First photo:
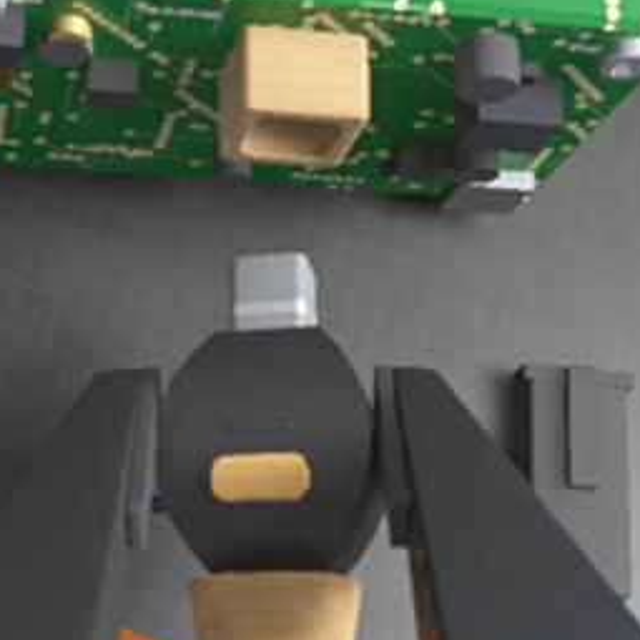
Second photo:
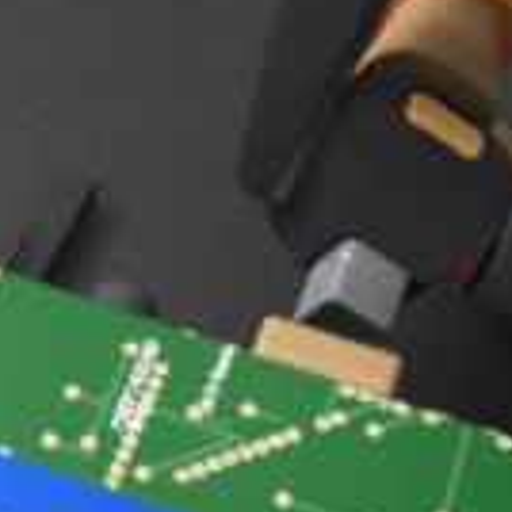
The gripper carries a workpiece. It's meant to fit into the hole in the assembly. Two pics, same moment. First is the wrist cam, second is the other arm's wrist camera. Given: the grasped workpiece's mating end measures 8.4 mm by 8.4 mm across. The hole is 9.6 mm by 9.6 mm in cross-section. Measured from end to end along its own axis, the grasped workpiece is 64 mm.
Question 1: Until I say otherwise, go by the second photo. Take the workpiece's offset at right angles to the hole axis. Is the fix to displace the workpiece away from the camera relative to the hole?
No
